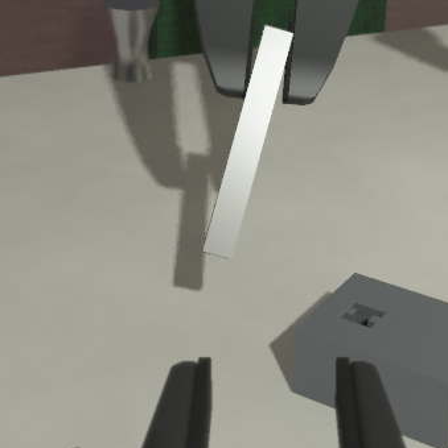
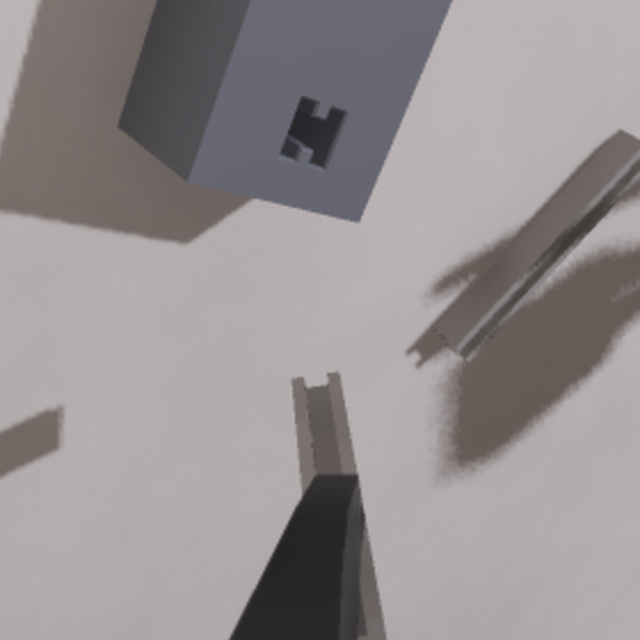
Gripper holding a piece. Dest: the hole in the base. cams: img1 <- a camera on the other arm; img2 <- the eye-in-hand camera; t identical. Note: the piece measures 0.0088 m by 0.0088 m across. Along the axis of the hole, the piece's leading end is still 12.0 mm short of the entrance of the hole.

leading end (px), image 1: [216, 255]
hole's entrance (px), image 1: [362, 313]
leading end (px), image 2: [319, 395]
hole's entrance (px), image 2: [313, 134]
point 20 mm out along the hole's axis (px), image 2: [389, 186]
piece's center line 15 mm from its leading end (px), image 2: [324, 436]
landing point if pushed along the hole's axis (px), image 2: [282, 363]
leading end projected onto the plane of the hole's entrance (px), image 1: [215, 290]

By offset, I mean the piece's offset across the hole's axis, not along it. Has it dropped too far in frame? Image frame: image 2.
Yes

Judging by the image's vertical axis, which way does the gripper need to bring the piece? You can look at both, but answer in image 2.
Up

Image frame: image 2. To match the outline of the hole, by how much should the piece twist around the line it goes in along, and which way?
Clockwise, 32°.

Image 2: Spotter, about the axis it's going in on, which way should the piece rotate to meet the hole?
Clockwise

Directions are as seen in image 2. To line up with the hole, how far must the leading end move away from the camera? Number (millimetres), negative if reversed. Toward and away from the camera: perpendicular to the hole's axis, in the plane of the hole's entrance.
-27.3

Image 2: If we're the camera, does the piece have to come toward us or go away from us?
toward us

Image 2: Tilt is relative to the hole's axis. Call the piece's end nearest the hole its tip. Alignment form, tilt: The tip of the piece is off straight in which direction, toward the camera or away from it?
The tip is off straight by 31° away from the camera.

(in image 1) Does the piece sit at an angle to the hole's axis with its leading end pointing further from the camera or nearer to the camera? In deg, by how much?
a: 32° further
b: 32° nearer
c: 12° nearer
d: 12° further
b
